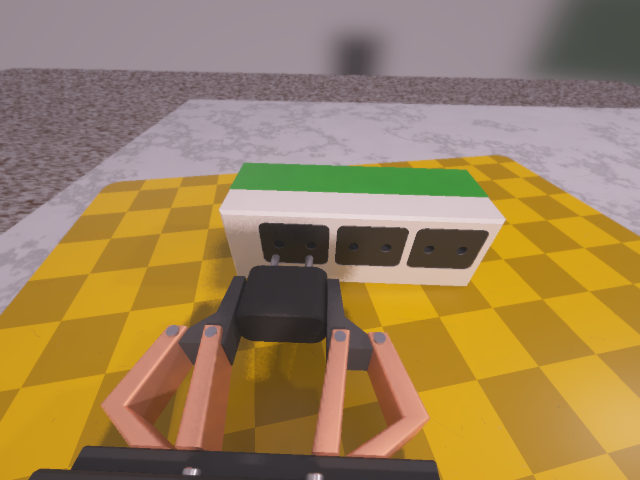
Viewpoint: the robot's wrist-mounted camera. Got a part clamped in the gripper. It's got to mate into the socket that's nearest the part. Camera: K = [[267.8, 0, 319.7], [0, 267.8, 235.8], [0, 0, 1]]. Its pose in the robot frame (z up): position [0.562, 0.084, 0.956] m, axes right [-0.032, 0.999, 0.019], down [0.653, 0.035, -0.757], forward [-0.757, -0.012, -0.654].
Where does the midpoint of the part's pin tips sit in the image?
(292, 256)
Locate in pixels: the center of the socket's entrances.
(294, 245)
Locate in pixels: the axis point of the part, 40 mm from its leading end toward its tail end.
(283, 319)
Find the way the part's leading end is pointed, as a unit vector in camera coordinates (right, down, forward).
[0.03, -0.65, 0.76]
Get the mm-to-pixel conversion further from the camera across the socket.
1.2
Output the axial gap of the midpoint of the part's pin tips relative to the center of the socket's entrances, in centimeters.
0.85 cm
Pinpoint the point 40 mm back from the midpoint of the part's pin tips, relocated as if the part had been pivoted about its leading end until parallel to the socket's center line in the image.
(283, 319)
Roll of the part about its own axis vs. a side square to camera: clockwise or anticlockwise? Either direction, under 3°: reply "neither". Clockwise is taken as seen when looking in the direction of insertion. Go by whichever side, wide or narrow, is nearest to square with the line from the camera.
anticlockwise
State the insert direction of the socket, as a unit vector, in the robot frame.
[-1.00, 0.00, 0.00]
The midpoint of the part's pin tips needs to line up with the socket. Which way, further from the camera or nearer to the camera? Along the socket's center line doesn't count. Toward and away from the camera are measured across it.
nearer
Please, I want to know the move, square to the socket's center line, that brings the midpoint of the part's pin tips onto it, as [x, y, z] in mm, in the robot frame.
[0.0, 0.4, 1.3]
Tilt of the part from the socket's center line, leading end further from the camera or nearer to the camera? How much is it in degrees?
0°
